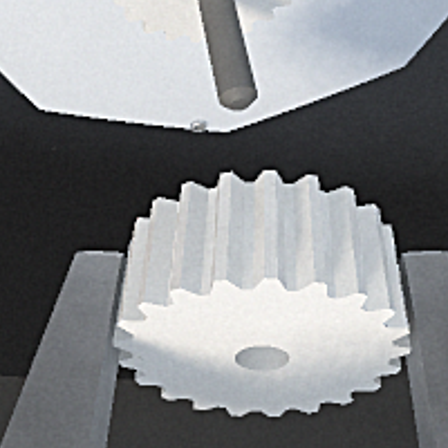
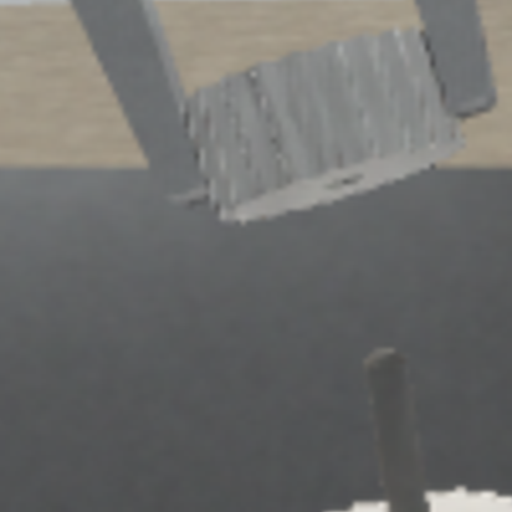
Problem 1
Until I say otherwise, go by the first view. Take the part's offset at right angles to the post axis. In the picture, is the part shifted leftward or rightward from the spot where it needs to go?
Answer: It's shifted leftward.

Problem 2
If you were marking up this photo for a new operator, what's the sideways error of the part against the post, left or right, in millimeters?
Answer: Left, 2.5 mm

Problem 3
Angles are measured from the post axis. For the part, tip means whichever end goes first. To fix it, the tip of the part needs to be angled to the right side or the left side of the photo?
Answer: It needs to be angled to the left side.

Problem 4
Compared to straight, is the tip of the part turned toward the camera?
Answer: No
